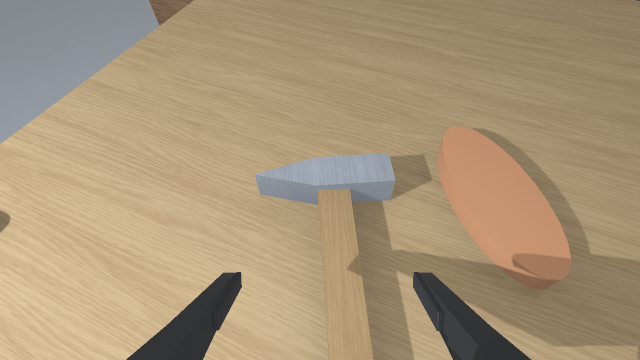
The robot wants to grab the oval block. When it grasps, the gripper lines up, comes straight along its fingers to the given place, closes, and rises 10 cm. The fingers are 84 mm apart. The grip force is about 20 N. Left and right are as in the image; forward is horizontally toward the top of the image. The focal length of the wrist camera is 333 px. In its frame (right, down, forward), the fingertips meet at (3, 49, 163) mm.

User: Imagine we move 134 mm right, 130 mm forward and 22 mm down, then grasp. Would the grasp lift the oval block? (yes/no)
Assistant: no

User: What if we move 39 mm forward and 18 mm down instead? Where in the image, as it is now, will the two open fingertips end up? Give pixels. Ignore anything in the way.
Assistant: (256, 226) and (395, 226)

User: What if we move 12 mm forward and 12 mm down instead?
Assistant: (249, 265) and (404, 264)
